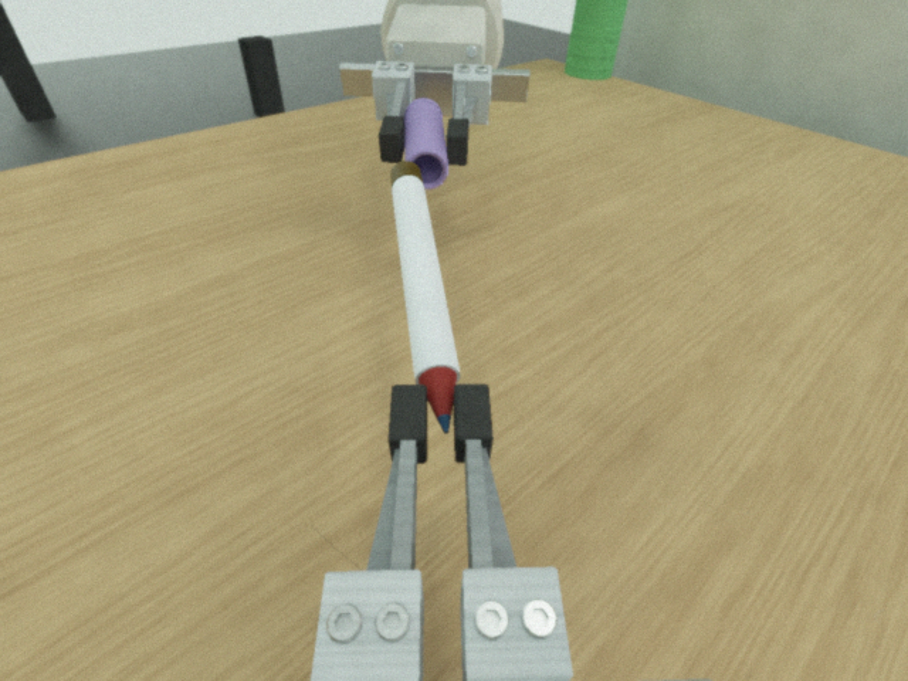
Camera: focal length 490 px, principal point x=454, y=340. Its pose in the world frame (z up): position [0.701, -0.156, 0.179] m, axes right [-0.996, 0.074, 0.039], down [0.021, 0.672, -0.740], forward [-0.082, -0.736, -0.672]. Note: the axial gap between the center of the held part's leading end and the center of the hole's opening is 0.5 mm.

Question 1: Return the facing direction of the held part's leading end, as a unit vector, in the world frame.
[0.08, -0.99, 0.13]
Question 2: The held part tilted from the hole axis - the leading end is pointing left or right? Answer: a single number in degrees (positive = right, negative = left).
-5
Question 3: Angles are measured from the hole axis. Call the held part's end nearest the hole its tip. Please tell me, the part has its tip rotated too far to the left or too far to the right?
Too far to the left.
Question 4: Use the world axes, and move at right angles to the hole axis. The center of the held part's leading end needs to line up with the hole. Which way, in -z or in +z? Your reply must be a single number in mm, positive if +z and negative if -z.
0.8
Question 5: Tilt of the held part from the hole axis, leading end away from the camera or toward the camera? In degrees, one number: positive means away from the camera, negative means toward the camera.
0
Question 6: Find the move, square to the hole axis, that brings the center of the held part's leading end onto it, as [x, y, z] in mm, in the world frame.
[-8.2, 0.1, 0.8]
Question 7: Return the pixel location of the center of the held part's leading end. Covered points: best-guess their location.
x=405, y=173
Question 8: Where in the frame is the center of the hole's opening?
x=426, y=171
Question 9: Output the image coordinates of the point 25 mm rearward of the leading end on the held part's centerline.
x=411, y=211
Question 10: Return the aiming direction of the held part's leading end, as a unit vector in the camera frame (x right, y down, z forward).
[-0.15, -0.76, 0.64]
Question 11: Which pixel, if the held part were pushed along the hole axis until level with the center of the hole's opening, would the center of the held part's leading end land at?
x=405, y=172
